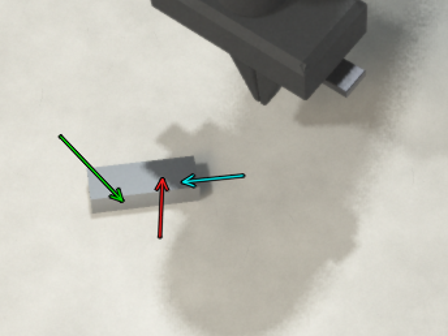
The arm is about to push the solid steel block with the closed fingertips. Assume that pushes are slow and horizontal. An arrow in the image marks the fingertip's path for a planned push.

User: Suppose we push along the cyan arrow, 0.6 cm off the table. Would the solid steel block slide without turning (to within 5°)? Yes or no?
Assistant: Yes
